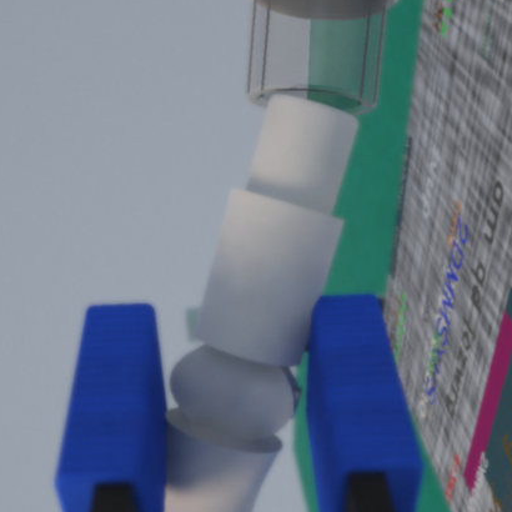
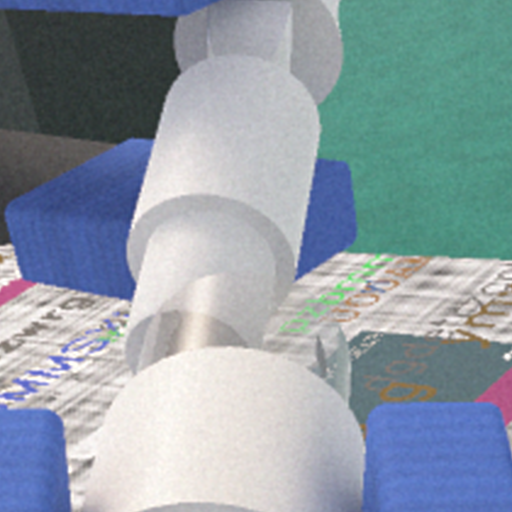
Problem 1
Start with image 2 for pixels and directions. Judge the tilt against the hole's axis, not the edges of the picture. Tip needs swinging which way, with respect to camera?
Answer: Toward the camera.
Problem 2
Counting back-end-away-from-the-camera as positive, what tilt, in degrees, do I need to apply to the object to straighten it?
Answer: 12 degrees
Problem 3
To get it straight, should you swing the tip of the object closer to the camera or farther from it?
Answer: closer
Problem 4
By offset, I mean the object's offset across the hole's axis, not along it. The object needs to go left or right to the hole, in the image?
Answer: Right
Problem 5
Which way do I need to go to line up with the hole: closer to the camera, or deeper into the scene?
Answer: Closer to the camera.
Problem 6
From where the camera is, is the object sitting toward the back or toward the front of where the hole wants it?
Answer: back
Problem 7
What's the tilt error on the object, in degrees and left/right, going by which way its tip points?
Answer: 2° left
